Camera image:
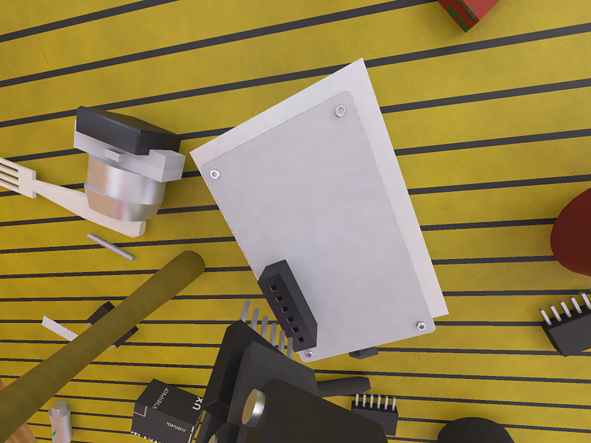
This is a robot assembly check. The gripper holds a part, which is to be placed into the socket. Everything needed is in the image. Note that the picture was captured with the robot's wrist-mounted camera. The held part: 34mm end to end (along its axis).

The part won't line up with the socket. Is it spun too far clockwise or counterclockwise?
It's spun 13° too far counterclockwise.
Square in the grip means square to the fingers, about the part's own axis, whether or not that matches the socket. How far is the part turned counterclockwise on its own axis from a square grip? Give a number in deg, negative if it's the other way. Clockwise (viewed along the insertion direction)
-18
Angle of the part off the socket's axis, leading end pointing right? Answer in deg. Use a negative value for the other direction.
-9
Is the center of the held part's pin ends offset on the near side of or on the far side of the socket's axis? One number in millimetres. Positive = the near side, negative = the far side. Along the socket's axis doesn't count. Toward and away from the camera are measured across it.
-2.8
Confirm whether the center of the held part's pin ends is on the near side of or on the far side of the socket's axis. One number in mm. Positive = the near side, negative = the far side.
-2.8
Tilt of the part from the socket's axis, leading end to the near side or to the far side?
near side
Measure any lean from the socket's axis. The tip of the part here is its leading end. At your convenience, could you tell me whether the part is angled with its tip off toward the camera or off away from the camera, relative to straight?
Toward
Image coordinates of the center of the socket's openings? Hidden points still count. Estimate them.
[287, 314]
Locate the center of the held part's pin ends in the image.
[269, 320]
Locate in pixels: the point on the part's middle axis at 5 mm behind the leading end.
[268, 332]
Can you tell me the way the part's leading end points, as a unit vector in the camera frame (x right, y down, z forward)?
[0.01, -0.44, 0.90]
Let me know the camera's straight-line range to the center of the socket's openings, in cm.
9.6 cm
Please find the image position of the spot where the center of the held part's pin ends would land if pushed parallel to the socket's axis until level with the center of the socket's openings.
[271, 315]
